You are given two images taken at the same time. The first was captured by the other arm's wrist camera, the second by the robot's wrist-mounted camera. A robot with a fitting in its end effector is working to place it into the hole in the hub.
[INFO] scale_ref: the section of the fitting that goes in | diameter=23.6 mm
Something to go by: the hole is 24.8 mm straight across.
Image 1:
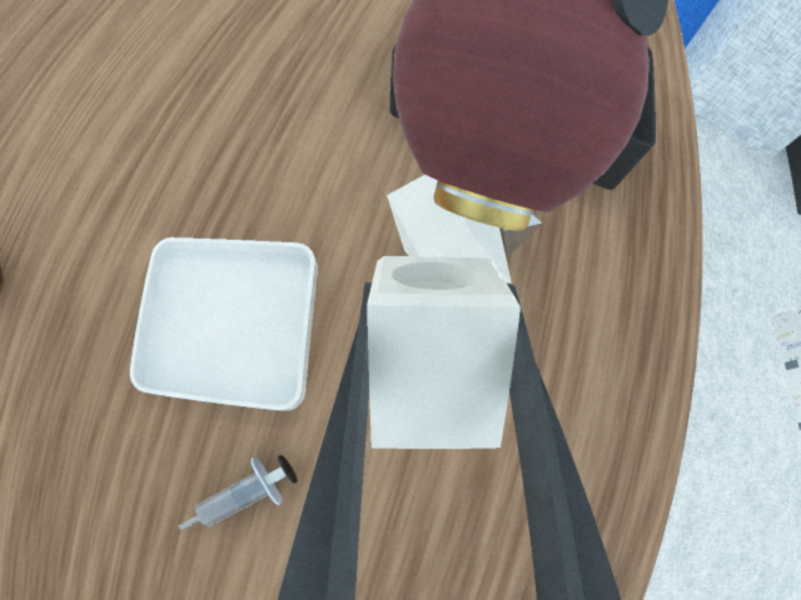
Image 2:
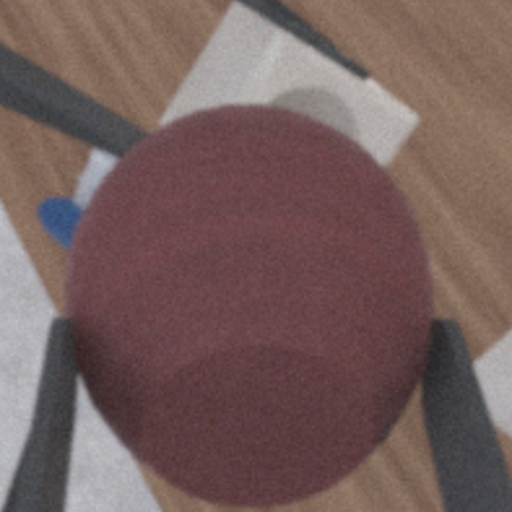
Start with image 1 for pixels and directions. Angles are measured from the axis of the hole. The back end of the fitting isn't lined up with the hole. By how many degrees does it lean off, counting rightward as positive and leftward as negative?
+13.5°

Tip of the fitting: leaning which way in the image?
Left

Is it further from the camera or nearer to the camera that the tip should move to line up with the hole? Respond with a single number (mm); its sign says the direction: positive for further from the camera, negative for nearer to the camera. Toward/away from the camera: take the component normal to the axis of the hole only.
15

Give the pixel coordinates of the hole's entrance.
[434, 274]

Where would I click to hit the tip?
[479, 214]

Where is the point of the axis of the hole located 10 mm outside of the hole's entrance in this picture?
[435, 240]

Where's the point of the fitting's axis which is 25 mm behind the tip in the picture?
[508, 113]

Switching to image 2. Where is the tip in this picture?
[238, 176]

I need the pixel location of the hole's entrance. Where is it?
[305, 142]

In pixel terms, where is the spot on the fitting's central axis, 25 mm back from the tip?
[245, 253]

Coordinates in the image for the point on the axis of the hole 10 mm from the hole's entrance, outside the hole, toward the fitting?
[318, 157]

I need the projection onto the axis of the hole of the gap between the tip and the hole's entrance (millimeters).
21

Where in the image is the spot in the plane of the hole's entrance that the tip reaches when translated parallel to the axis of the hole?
[220, 143]

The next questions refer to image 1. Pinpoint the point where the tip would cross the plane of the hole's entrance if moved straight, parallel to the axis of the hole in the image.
[474, 295]

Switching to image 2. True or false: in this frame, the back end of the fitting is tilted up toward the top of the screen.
False
